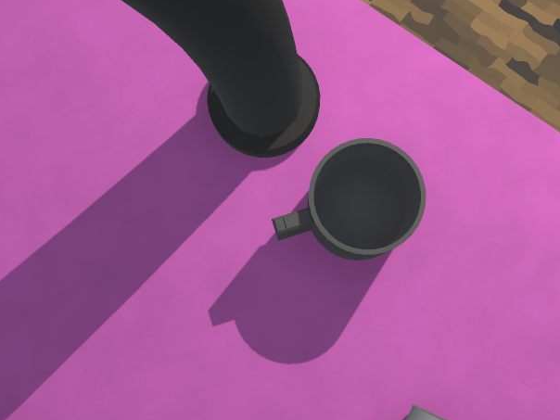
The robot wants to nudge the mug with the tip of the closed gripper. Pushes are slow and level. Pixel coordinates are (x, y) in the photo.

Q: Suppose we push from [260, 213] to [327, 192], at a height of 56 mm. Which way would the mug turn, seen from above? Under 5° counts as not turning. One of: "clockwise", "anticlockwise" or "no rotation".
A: clockwise
